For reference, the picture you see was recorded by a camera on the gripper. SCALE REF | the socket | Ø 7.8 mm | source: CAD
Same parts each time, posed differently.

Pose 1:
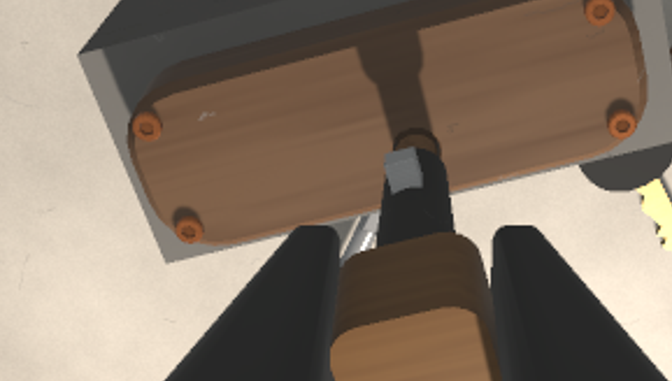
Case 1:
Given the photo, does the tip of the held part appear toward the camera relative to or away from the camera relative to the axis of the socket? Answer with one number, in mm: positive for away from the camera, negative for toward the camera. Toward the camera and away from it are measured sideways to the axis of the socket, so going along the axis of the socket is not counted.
0.0
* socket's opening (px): (416, 151)

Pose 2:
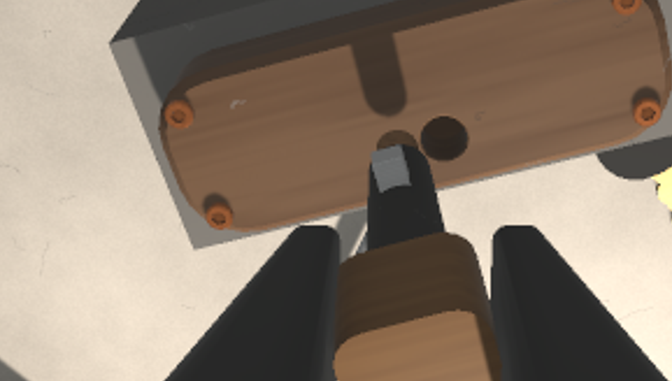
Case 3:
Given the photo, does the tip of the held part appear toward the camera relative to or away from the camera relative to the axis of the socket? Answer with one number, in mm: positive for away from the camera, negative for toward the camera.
-0.3
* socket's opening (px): (443, 138)

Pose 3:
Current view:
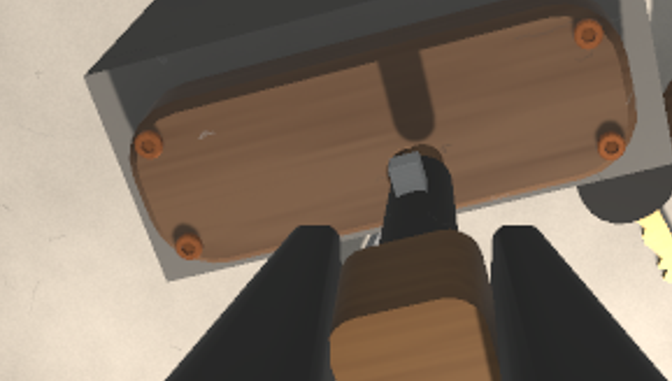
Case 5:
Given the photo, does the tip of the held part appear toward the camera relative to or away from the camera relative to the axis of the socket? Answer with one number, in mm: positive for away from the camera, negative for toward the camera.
-2.9
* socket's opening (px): (410, 171)

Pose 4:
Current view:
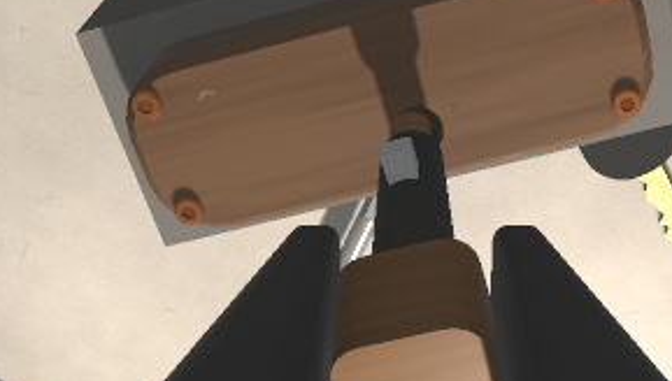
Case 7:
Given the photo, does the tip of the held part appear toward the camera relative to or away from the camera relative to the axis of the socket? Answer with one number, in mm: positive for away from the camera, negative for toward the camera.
-0.4
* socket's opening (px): (418, 130)

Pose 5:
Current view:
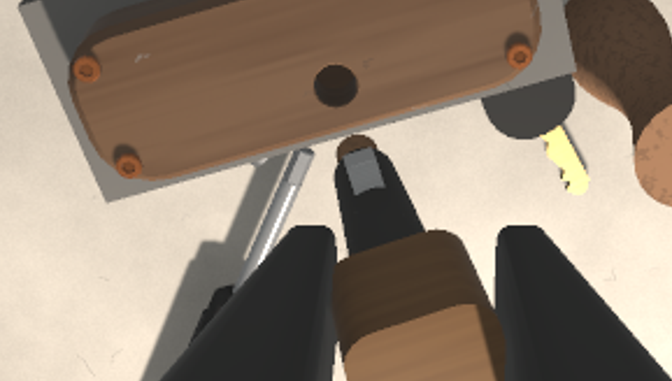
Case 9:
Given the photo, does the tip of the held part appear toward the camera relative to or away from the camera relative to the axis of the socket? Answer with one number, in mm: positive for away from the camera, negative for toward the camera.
2.3
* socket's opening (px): (335, 85)

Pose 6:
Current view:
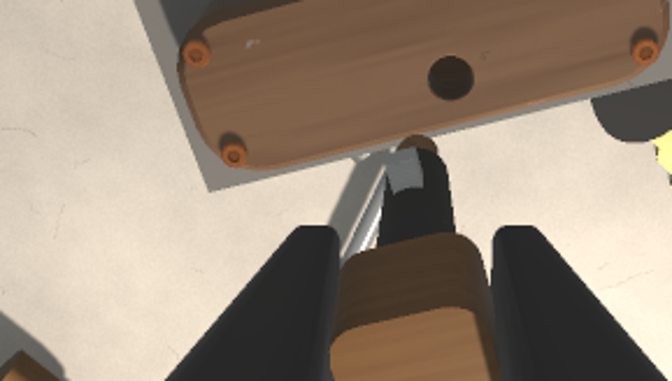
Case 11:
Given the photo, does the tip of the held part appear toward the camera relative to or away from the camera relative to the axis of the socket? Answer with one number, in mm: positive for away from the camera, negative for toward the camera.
6.5
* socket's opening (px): (450, 78)

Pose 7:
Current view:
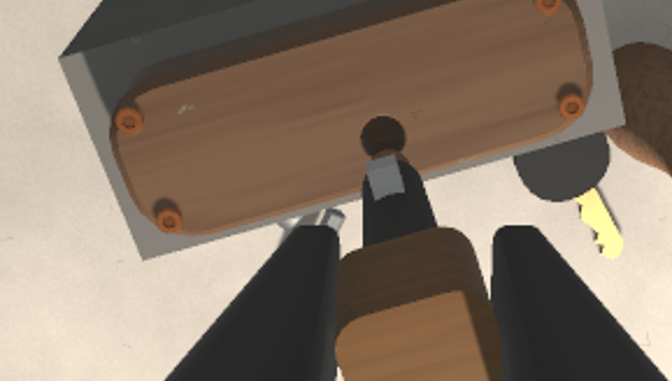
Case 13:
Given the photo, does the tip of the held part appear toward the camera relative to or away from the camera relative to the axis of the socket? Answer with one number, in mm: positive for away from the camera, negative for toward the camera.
0.2
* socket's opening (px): (383, 137)

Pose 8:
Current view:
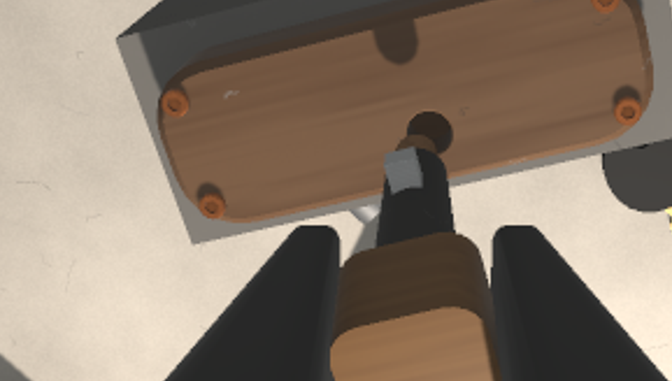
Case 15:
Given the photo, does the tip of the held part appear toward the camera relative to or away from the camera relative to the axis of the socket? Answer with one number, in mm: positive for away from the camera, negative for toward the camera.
0.3
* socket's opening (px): (429, 133)
